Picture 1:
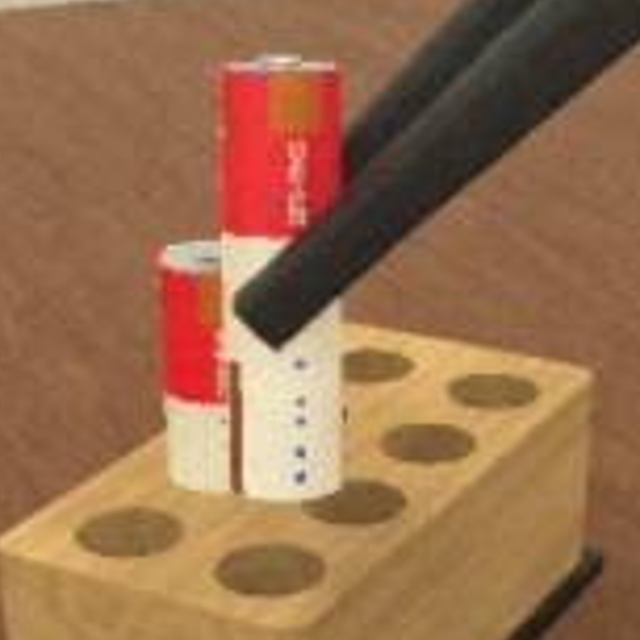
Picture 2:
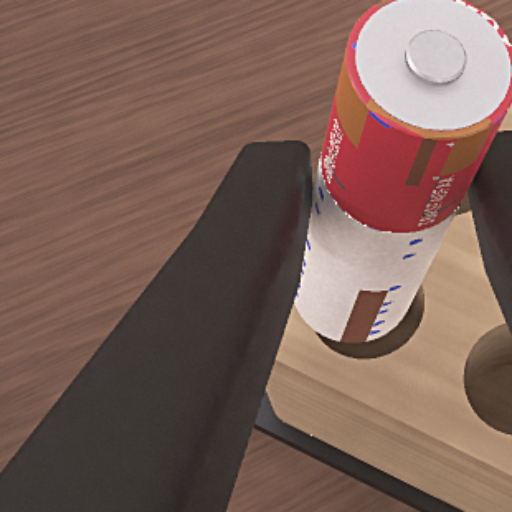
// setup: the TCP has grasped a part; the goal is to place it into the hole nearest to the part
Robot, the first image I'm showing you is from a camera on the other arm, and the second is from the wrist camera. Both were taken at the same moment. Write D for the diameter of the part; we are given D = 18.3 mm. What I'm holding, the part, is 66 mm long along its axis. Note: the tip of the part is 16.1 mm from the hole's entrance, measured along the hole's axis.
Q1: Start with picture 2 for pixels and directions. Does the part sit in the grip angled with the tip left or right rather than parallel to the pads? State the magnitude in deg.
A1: 10.0° left
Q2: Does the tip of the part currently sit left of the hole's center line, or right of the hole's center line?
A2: left
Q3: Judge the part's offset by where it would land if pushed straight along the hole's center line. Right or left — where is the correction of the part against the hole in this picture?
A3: Right
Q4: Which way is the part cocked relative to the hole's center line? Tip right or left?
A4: left
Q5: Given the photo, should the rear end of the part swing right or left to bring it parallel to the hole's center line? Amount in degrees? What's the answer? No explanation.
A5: 9.9° left
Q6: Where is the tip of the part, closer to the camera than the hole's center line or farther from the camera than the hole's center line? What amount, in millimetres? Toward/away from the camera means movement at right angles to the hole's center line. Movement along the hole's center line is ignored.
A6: 2.8 mm closer
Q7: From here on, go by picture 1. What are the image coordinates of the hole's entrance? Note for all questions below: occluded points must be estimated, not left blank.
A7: (270, 569)
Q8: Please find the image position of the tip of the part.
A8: (285, 486)
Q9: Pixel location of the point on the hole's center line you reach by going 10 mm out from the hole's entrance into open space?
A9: (268, 515)
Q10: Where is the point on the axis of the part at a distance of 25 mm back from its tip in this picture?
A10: (283, 332)
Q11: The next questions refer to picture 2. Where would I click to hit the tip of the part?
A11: (352, 285)
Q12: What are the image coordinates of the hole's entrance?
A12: (367, 303)
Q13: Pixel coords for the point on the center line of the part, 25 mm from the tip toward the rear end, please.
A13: (377, 217)
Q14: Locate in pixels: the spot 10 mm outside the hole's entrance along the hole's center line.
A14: (365, 281)
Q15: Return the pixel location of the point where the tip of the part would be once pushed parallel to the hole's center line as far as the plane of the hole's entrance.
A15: (357, 321)
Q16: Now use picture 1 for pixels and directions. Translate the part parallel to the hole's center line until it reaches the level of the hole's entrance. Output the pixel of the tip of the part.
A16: (288, 573)
